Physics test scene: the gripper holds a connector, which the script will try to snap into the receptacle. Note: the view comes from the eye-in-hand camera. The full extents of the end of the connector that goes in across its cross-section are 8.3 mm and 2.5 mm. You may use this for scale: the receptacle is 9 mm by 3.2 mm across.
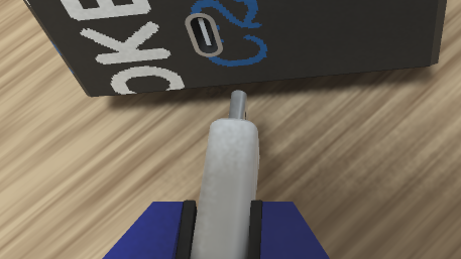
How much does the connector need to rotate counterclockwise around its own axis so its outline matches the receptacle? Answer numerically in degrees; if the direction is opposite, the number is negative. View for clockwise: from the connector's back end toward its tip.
7
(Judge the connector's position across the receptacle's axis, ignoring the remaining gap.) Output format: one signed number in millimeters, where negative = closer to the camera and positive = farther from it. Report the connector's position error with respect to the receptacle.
5.8
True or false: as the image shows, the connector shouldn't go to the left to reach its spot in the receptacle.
False
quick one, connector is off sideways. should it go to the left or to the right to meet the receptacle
to the left
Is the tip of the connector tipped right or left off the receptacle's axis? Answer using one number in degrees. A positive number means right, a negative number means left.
5
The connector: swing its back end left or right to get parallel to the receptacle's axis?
right
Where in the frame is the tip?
(240, 104)
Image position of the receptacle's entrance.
(204, 35)
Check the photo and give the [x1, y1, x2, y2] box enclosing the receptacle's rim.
[190, 16, 217, 53]
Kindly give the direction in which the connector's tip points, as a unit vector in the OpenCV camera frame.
[0.06, -0.85, 0.51]
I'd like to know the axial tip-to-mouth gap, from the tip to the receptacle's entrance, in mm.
9.2 mm
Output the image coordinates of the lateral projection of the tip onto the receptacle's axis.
(201, 81)
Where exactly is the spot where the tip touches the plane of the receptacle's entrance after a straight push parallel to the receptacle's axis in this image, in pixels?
(241, 60)
